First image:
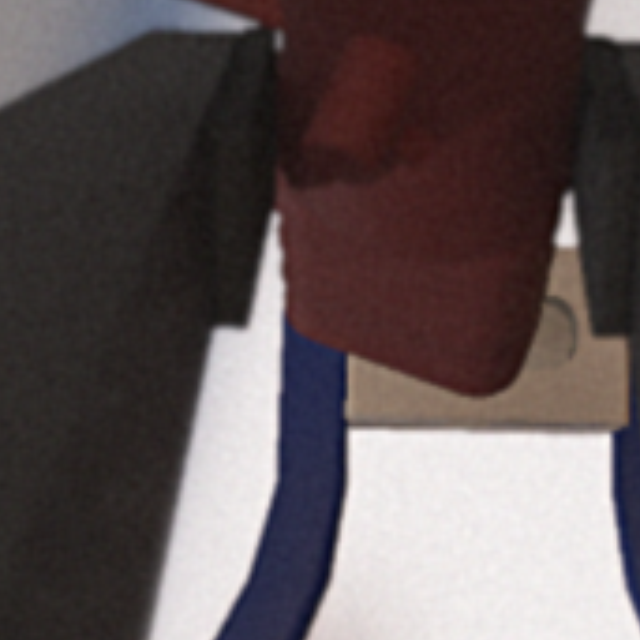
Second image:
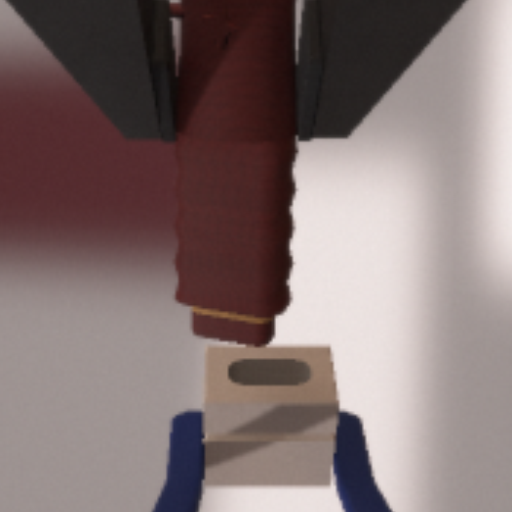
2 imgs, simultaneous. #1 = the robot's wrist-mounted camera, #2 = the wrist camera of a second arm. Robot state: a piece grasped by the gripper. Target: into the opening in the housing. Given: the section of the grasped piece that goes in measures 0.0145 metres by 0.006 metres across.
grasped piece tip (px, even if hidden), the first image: (410, 333)
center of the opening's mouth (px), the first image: (489, 331)
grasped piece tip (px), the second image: (232, 334)
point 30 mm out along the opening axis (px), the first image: (507, 289)

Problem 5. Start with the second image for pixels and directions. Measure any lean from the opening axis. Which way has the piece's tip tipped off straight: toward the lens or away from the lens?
Toward the lens, by 15°.

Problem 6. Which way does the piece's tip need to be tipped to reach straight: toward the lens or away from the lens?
Away from the lens, by 15°.
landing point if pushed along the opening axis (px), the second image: (232, 377)
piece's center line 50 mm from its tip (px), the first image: (430, 31)

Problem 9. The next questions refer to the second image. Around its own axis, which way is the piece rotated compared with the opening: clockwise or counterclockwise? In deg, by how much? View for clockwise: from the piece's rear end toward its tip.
clockwise, 20 deg

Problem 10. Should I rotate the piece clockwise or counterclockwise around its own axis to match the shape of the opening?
counterclockwise
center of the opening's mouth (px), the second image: (269, 372)
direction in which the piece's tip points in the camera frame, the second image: [-0.01, 0.95, 0.32]
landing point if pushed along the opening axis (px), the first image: (409, 345)

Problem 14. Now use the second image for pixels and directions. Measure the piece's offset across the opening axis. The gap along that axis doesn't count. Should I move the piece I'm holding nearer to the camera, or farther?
I should move it farther.

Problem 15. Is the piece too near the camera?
Yes
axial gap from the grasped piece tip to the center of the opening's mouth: 1.00 cm
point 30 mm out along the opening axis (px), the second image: (274, 233)

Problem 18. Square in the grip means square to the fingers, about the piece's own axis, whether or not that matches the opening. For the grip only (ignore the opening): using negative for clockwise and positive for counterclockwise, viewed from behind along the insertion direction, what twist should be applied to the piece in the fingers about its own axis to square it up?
19°

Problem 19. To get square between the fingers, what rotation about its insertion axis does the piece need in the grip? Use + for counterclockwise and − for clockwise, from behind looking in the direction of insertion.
19°
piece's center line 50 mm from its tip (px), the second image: (237, 36)

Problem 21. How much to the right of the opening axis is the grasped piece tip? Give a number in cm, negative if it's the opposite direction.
-0.66
